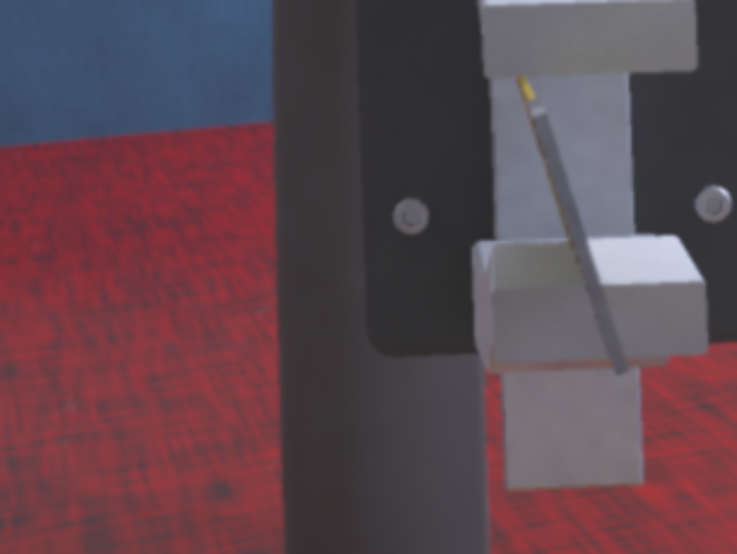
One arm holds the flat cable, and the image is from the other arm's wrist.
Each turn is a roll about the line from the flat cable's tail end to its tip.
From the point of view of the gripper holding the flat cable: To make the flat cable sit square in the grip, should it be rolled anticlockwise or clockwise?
Anticlockwise
